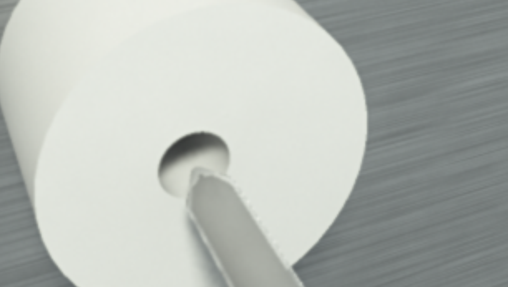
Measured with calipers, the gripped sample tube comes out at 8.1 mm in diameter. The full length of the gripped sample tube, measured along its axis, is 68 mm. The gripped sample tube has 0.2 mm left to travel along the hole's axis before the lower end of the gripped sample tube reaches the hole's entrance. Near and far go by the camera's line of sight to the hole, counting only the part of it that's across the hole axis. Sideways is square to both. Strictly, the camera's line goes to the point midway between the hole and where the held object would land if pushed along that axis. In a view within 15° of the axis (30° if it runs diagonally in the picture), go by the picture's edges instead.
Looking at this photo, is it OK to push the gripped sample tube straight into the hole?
Yes. It's lined up and straight, so slide it straight in.
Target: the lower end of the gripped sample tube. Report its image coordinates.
(196, 172)
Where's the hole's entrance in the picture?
(194, 165)
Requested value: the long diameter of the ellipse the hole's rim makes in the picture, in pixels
78 px
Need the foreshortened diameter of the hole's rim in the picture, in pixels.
61 px
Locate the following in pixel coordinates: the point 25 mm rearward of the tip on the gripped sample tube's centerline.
(255, 269)
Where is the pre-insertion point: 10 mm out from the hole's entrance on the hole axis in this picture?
(215, 200)
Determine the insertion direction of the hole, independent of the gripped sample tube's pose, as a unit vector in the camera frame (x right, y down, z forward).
[-0.43, -0.30, 0.85]
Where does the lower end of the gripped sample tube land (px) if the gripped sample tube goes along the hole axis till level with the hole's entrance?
(196, 171)
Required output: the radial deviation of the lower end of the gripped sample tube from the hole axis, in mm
1.3 mm
